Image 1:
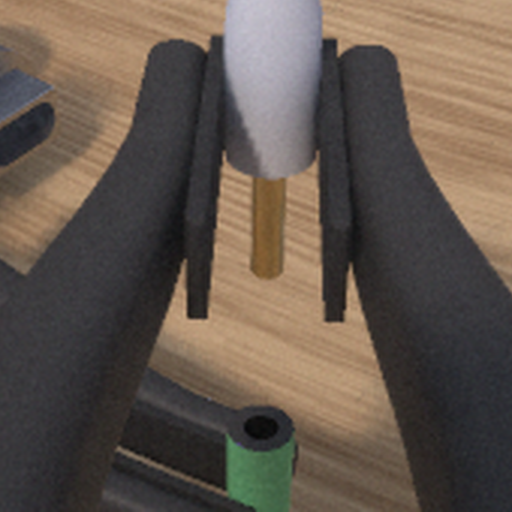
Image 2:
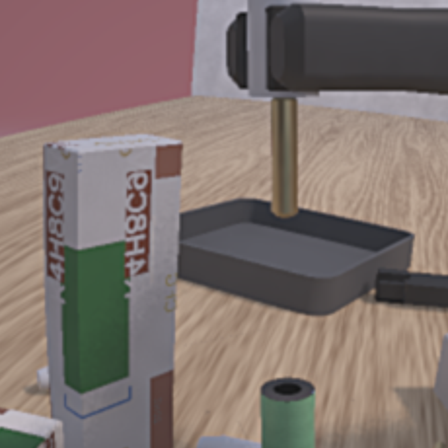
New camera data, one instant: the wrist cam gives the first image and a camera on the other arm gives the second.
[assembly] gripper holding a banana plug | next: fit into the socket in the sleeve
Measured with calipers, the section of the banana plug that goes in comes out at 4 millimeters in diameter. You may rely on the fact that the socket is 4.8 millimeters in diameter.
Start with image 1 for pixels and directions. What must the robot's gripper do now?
It's lined up and straight, so push it straight in.
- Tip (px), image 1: (266, 272)
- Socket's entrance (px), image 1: (260, 427)
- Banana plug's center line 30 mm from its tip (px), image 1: (272, 62)
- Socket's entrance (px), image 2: (287, 389)
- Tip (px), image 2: (285, 214)
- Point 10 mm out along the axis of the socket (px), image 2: (286, 332)
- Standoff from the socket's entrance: 29.1 mm
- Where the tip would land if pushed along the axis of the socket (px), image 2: (286, 388)
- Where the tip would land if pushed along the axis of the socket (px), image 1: (262, 427)
